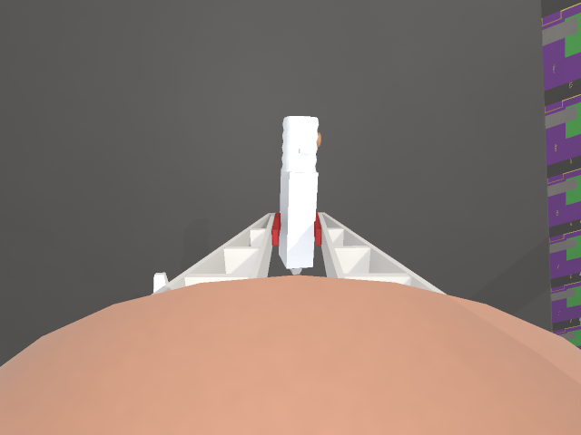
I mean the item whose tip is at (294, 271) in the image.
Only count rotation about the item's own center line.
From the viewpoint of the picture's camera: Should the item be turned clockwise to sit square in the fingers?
Yes

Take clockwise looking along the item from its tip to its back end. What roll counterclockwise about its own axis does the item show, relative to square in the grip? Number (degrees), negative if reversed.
-14

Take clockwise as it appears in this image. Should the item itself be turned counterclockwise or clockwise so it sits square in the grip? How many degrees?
Clockwise, 14°

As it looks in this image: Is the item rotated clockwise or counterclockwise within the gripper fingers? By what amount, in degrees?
Counterclockwise, 14°
